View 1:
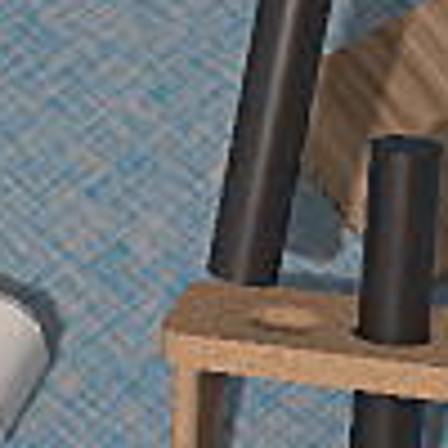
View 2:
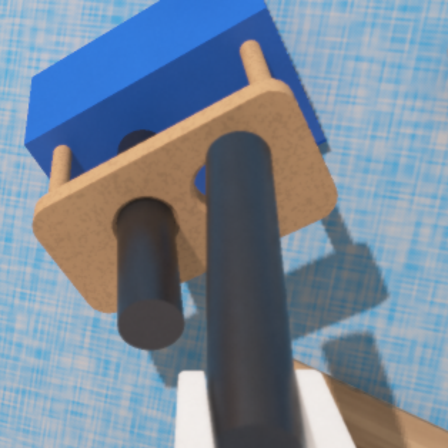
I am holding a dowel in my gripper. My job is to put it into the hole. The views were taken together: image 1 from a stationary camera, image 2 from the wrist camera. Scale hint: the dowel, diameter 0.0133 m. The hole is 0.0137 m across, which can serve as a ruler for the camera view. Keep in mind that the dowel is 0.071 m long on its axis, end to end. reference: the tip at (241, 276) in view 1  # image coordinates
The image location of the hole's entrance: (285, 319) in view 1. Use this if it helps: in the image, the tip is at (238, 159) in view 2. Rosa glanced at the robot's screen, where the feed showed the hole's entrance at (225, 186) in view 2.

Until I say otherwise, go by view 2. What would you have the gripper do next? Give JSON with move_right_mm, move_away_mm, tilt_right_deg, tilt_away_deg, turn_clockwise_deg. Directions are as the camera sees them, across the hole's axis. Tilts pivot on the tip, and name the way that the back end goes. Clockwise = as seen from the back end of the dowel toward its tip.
{"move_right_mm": -3.9, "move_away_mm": 11.8, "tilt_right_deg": 6, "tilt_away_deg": -5, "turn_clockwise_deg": 0}
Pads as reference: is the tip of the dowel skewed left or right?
right
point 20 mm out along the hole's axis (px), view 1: (291, 215)
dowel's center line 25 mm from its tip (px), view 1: (267, 144)
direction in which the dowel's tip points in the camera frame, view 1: [-0.18, 0.97, 0.15]
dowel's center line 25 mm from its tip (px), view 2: (242, 239)
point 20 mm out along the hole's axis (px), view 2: (235, 236)
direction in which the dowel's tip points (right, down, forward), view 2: [0.07, -0.74, 0.67]
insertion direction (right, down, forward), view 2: [-0.01, -0.66, 0.75]
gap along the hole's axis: 10.7 mm
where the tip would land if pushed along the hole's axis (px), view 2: (232, 134)
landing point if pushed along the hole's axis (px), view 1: (238, 331)
